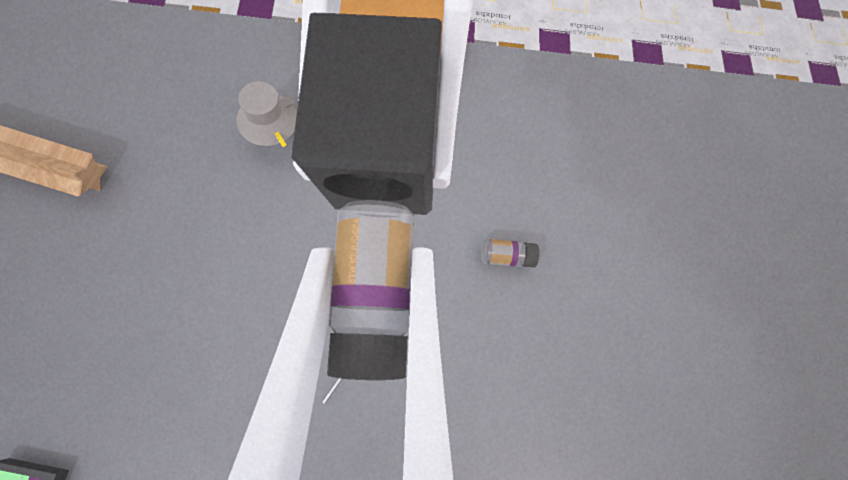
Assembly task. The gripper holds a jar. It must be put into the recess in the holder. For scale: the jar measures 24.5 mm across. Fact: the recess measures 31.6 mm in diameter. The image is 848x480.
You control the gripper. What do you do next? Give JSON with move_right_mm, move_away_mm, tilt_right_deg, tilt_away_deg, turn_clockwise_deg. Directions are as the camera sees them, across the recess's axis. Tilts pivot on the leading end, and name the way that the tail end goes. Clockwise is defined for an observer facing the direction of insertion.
{"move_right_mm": -3.5, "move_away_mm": 11.1, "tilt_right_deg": -1, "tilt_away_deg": 1, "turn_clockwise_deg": 0}
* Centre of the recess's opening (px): (368, 188)
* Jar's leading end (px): (377, 209)
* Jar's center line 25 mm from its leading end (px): (372, 287)
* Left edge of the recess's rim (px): (322, 184)
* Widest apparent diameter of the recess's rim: 92 px
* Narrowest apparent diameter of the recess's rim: 26 px
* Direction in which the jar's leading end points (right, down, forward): [0.04, -0.98, 0.20]
